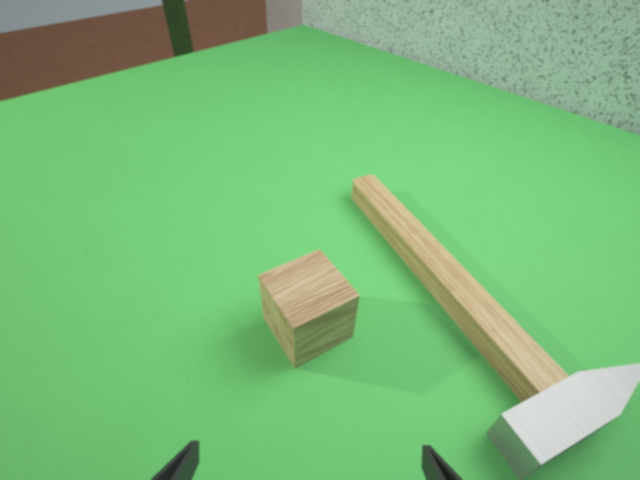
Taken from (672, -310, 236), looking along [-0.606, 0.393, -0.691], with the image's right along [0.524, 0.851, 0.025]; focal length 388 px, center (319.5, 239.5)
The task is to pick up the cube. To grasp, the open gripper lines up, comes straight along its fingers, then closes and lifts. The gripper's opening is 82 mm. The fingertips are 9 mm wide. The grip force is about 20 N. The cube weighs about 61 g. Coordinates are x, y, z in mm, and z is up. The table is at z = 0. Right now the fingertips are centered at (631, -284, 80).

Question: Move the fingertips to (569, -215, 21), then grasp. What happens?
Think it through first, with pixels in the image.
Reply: Open fingertips: (289, 333) and (417, 336)
Their height above the table: 21 mm
Way in: a finger hits the cube at (288, 333).
Answer: A finger hits the cube on the way in.

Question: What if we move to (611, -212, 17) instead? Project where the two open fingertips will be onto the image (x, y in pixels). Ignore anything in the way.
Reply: (327, 387) and (467, 390)

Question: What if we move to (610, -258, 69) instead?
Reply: (245, 384) and (429, 388)
